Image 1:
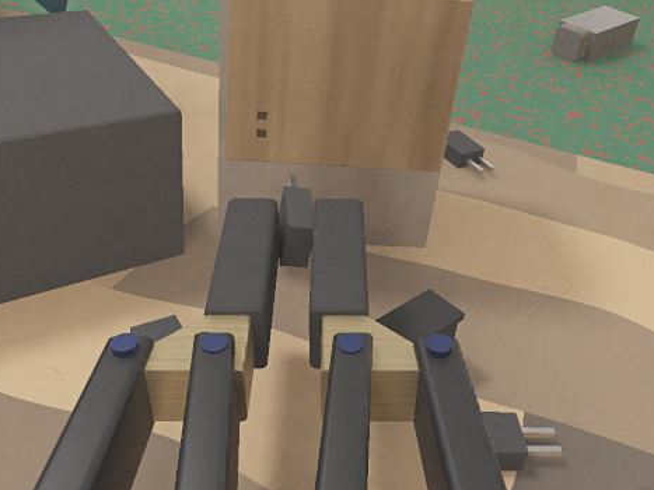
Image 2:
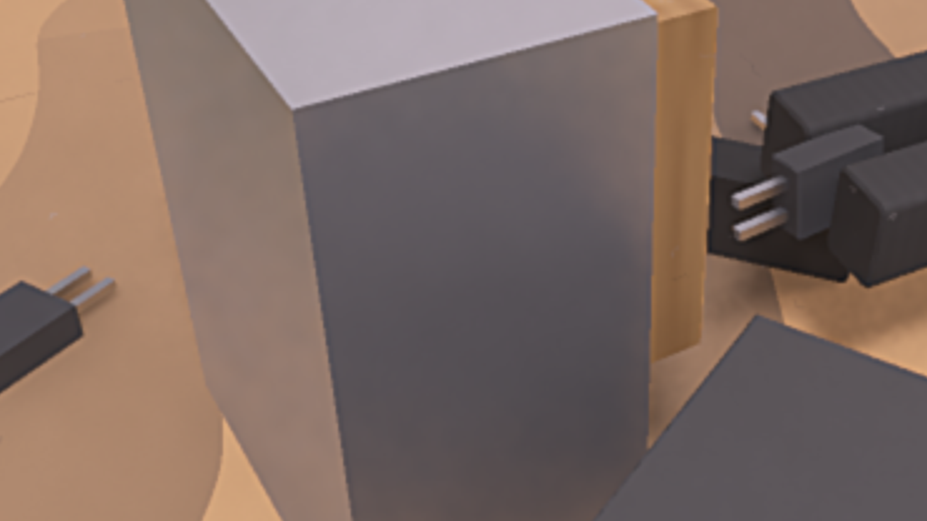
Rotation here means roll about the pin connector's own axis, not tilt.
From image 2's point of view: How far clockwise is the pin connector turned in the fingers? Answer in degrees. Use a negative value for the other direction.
-11.5

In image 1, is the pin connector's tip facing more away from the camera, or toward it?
Away

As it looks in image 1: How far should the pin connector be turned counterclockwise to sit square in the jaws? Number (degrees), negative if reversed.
11.5
